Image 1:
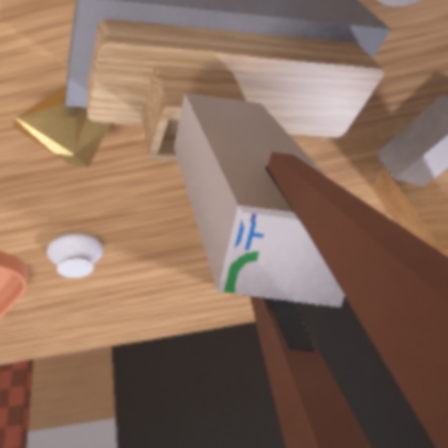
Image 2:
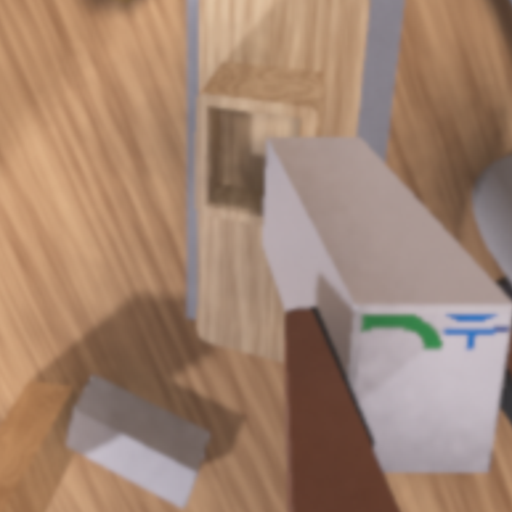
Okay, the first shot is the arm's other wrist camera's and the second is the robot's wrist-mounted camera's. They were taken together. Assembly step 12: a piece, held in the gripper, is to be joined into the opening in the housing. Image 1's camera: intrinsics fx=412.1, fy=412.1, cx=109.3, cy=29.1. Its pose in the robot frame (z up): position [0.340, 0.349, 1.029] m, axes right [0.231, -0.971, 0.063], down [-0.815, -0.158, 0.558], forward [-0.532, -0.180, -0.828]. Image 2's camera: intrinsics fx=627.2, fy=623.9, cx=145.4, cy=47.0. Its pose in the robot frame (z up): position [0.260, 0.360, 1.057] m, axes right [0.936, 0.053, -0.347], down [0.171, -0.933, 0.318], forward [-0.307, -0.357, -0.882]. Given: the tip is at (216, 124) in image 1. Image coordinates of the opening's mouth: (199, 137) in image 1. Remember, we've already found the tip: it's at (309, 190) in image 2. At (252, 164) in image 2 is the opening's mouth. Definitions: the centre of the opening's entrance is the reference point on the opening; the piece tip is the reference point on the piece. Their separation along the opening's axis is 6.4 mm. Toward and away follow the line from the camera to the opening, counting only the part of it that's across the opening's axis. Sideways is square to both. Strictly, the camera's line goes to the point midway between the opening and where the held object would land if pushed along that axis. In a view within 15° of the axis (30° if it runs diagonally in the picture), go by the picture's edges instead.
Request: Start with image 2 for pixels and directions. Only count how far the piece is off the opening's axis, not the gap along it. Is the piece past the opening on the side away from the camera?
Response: No

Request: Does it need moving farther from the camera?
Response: Yes.
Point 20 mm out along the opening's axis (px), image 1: (215, 189)
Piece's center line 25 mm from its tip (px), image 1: (242, 170)

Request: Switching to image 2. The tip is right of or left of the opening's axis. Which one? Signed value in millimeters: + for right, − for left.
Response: 12.5

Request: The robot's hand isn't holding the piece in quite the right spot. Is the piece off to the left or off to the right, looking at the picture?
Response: It's off to the right.
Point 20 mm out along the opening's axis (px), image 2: (231, 215)

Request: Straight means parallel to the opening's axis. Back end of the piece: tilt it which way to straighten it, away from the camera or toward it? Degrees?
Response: Away from the camera, 11°

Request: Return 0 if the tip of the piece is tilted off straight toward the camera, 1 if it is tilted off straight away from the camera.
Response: 1
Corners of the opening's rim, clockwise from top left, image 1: (171, 114), (242, 119), (224, 157), (158, 153)

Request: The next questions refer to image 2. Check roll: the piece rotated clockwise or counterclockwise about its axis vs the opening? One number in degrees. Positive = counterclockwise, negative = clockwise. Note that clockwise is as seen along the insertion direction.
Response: 0
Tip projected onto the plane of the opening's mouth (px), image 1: (210, 109)
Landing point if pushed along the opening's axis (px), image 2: (313, 174)

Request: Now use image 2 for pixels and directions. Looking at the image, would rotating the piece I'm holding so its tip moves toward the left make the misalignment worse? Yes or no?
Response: Yes

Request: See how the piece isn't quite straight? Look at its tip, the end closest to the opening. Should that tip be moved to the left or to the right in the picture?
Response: Right
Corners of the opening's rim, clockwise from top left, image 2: (210, 108), (300, 120), (293, 219), (208, 203)
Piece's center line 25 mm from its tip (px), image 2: (349, 259)
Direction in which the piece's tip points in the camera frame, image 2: [0.00, -0.22, 0.97]

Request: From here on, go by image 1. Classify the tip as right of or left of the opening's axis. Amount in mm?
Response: 6.3 mm right
